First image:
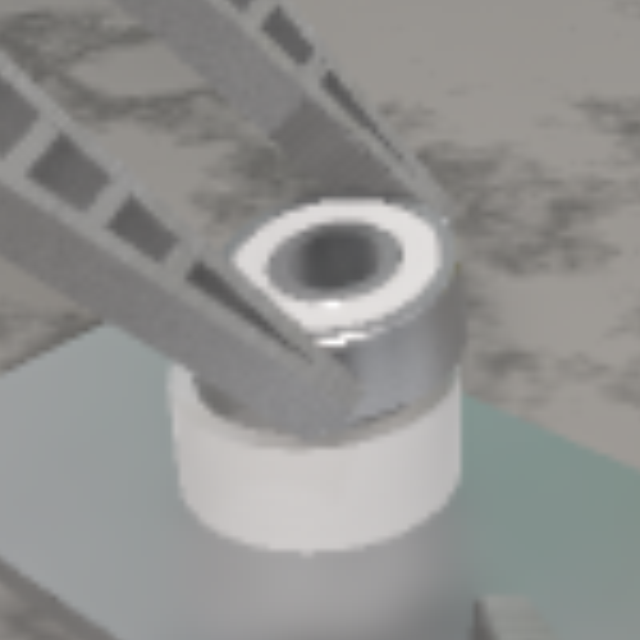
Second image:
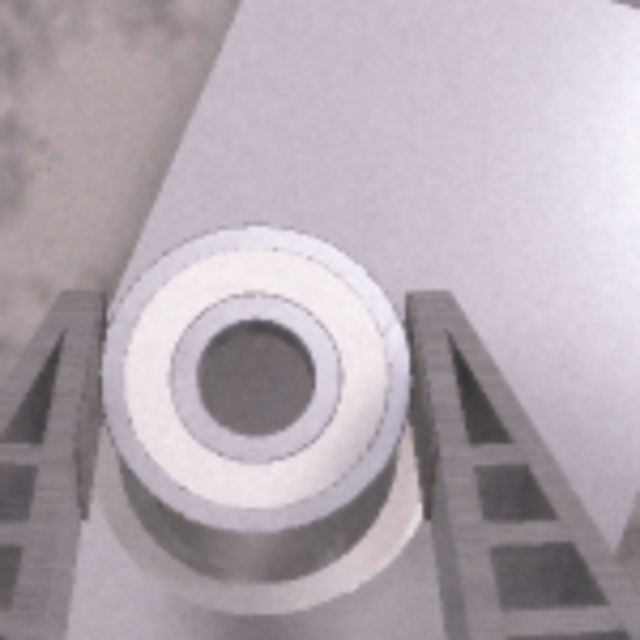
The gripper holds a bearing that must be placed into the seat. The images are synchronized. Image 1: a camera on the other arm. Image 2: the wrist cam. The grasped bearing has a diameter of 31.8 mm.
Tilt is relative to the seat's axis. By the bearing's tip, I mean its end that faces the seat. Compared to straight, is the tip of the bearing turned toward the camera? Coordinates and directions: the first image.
No
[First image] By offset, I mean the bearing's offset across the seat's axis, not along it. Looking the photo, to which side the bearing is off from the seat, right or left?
Right
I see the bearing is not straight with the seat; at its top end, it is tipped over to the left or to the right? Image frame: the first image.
It is tipped to the left.
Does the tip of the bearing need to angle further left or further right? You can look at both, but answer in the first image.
Further left
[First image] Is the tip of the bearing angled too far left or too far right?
Too far right
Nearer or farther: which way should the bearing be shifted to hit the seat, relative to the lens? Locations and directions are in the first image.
Farther
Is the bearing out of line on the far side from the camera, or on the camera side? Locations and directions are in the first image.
On the camera side, 3.5 mm.
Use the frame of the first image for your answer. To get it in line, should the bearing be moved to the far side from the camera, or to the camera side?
To the far side from the camera, 3.5 mm.
